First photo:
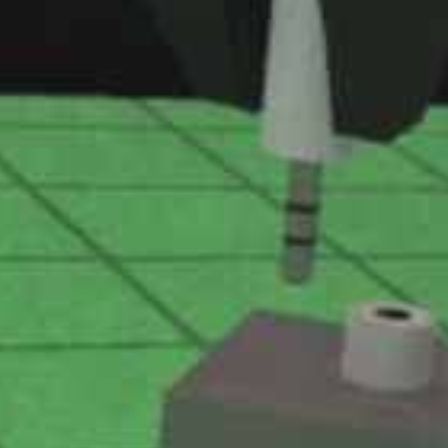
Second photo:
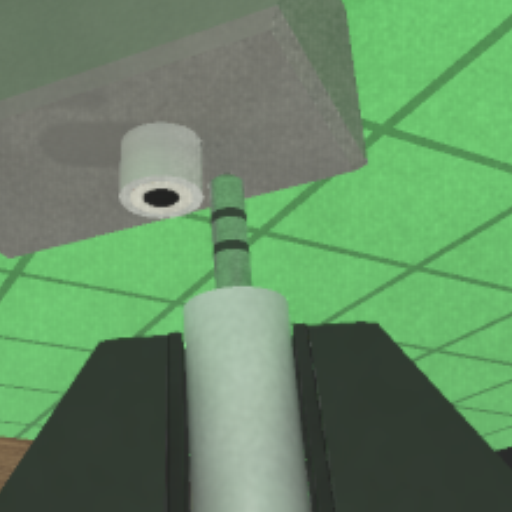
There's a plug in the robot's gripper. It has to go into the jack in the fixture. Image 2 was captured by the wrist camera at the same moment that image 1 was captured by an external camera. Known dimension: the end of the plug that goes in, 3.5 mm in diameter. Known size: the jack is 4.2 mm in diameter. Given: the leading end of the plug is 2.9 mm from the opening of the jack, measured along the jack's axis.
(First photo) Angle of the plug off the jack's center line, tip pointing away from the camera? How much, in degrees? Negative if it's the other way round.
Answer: -0.9

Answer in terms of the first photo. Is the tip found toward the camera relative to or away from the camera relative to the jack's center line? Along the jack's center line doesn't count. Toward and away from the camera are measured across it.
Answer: Toward

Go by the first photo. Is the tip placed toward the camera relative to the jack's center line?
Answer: Yes

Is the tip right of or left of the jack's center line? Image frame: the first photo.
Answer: Left

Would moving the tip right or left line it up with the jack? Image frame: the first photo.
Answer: Right

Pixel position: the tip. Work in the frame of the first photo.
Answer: (295, 281)

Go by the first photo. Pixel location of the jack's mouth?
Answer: (393, 314)

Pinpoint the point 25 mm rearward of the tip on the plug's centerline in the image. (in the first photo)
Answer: (317, 44)

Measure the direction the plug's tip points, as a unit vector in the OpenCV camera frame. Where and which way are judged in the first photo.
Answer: [-0.11, 0.96, 0.26]

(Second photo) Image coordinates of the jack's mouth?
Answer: (161, 197)

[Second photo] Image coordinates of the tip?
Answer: (225, 180)

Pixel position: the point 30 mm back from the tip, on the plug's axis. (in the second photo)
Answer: (249, 487)

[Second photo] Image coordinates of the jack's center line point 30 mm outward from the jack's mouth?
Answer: (159, 474)

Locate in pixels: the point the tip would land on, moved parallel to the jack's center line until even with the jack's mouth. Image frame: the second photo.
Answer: (224, 155)

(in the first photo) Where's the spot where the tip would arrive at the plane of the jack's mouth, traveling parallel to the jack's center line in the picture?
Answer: (292, 308)

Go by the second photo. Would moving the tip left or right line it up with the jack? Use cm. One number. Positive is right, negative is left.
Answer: -0.69
